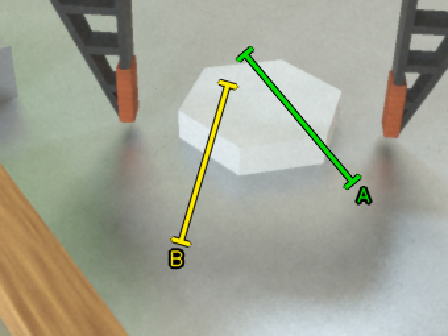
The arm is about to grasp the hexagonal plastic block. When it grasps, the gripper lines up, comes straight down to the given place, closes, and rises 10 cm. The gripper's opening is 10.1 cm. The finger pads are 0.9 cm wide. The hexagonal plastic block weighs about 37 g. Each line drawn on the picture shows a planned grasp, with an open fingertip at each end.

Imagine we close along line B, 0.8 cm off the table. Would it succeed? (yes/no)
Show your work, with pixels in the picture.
Open fingertips: (180, 241) and (227, 84)
Way in: a finger hits the hexagonal plastic block at (242, 70).
Answer: no
